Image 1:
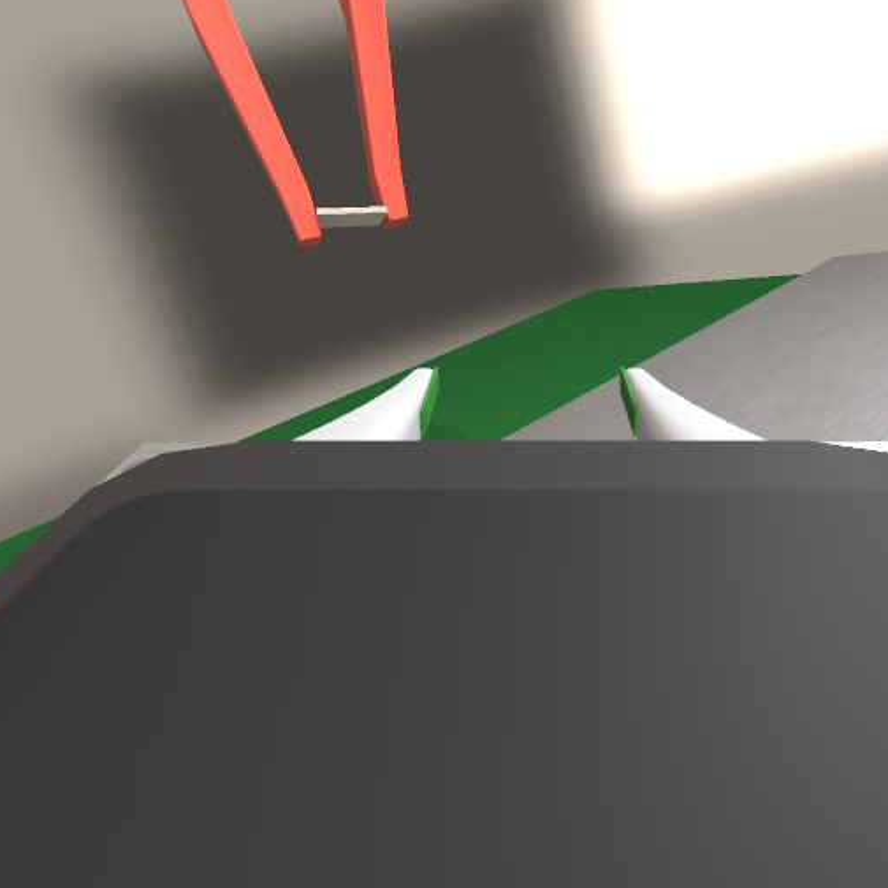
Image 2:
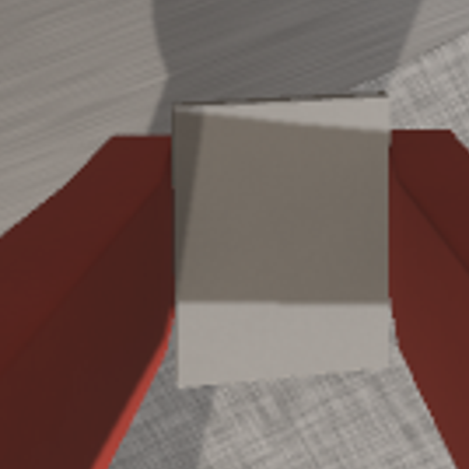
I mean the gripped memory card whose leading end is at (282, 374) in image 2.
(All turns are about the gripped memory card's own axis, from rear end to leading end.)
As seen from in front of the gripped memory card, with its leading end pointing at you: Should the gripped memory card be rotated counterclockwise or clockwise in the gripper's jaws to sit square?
counterclockwise

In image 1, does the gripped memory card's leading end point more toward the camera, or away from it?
toward
